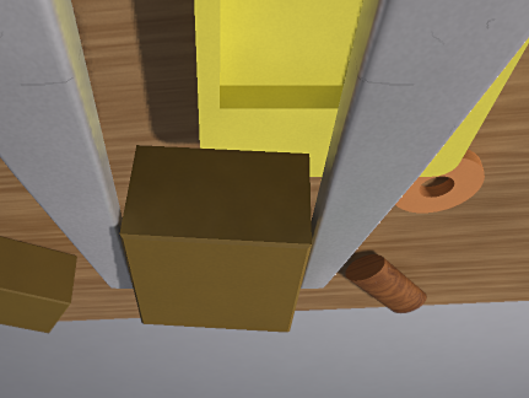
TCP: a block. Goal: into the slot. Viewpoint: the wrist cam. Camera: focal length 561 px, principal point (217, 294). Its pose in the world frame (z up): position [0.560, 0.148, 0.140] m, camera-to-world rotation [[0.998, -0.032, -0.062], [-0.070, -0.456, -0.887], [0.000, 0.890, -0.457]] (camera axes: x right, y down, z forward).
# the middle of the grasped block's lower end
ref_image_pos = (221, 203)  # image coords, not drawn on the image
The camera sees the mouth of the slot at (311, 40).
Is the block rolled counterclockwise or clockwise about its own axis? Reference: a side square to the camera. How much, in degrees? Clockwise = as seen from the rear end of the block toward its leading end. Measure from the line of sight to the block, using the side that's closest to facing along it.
2 deg counterclockwise
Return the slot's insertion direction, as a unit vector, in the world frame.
[0.00, 0.00, -1.00]
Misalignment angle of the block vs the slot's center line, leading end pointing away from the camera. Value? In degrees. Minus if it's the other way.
4
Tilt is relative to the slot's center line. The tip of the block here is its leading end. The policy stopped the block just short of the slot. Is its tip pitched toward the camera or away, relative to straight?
Its tip is pitched away from the camera.
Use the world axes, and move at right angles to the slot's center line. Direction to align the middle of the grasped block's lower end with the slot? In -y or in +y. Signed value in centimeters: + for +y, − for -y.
1.75
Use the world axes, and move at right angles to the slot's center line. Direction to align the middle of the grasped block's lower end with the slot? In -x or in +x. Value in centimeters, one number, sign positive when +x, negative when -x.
2.44
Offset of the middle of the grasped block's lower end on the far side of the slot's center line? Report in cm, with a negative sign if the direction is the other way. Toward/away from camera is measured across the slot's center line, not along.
1.63
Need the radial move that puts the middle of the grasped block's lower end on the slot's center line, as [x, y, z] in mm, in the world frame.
[24.4, 17.5, 0.0]
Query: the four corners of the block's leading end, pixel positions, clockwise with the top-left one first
(140, 145), (305, 153), (287, 249), (155, 242)
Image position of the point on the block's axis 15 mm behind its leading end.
(218, 250)
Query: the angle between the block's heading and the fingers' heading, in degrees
88
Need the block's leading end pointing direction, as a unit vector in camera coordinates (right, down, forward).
[0.06, -0.86, 0.51]
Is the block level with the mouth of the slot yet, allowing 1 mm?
No
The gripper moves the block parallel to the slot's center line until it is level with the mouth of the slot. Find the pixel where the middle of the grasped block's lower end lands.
(221, 97)
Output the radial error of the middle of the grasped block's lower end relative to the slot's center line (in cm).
3.00
